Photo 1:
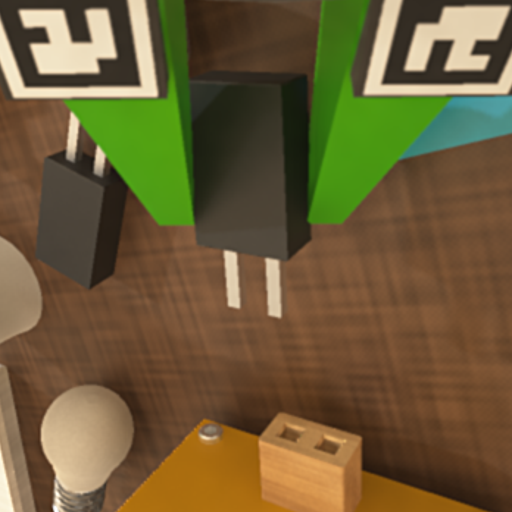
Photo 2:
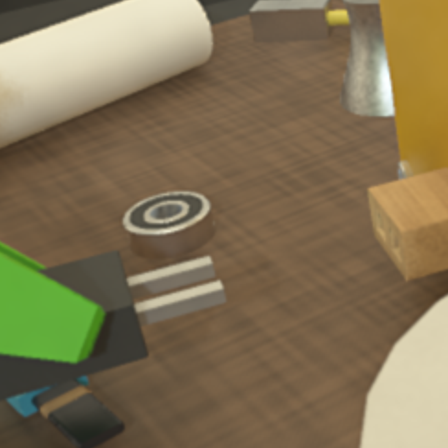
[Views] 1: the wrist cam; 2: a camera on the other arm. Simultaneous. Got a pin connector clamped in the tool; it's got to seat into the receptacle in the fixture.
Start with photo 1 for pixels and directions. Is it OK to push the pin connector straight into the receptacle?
No. Shift the pin connector 8.6 mm right and 0.7 mm away from the camera. Then slide it straight in.
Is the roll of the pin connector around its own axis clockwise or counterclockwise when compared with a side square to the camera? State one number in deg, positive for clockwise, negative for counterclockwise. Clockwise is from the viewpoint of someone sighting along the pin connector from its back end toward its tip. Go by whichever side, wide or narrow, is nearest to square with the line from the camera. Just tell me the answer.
30
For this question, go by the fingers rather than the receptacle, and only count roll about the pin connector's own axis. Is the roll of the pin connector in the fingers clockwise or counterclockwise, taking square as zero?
clockwise
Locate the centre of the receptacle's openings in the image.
(309, 438)
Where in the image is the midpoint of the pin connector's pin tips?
(257, 308)
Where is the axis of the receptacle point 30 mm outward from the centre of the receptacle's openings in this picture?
(306, 298)
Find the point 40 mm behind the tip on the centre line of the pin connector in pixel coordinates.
(244, 78)
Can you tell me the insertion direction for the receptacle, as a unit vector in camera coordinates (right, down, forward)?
[0.06, 0.92, 0.38]
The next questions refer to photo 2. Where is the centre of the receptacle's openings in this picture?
(387, 233)
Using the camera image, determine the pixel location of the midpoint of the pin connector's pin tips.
(217, 278)
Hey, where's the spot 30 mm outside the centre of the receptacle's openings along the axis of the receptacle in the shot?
(205, 284)
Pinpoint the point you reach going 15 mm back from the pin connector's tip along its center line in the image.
(115, 306)
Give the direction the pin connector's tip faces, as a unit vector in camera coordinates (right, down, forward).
[0.91, -0.26, 0.32]
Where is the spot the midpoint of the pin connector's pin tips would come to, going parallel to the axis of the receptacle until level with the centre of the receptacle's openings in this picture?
(398, 228)
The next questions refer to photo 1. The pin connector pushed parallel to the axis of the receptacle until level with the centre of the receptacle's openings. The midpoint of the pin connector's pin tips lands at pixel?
(264, 441)
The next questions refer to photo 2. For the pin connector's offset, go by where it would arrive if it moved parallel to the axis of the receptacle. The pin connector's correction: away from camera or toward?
Away from the camera.
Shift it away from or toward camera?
Away
